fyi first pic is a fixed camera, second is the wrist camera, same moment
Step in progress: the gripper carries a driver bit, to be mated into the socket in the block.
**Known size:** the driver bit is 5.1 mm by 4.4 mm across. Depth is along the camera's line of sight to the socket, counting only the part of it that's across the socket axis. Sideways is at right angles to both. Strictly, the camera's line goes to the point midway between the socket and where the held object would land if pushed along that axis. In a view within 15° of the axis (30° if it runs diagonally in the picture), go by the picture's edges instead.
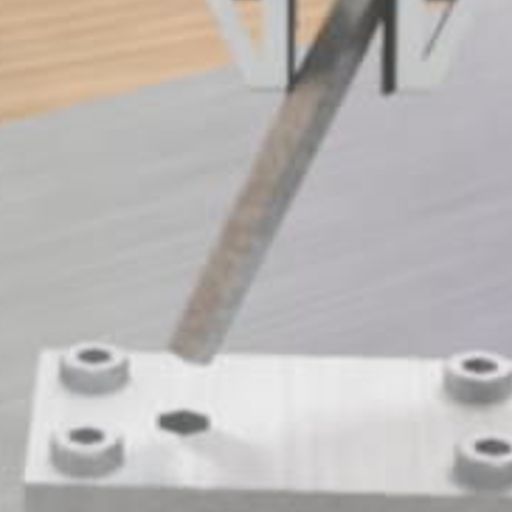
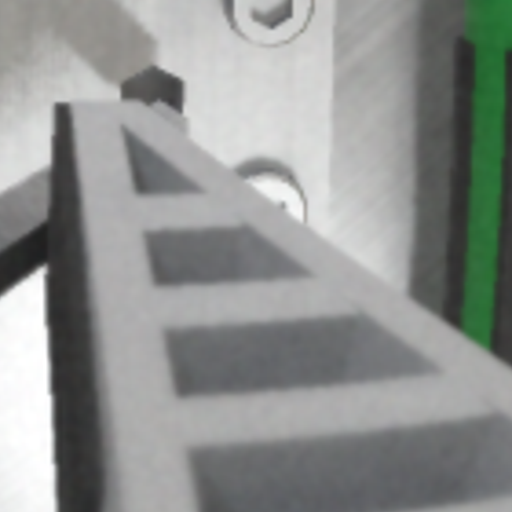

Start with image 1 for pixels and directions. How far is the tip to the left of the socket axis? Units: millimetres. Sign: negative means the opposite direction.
-0.4
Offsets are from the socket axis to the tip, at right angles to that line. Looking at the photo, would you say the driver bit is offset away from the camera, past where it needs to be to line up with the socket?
Yes
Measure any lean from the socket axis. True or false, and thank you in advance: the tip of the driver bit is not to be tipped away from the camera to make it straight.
True
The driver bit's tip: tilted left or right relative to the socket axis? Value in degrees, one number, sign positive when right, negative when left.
-23
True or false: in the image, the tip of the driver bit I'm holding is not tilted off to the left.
False
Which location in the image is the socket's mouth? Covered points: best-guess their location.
(183,422)
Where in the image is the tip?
(187,352)
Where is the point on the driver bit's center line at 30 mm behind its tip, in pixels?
(318,89)
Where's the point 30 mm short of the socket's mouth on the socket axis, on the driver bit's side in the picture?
(184,127)
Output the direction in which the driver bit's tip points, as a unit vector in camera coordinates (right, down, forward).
[-0.35, 0.86, 0.38]
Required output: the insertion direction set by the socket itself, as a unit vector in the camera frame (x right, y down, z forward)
[0.03, 0.96, 0.29]
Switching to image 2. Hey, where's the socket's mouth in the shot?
(152,99)
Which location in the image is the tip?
(159,132)
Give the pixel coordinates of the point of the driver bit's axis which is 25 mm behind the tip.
(38,215)
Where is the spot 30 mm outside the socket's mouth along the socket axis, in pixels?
(221,222)
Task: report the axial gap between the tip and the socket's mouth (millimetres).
6.8 mm
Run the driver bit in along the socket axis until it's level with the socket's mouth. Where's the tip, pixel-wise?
(147,110)
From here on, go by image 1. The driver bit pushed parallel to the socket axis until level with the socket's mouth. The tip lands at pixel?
(187,418)
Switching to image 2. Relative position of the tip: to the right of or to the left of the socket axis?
left
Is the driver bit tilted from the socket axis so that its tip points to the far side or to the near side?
far side
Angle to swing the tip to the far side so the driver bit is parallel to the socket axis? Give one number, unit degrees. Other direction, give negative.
-15
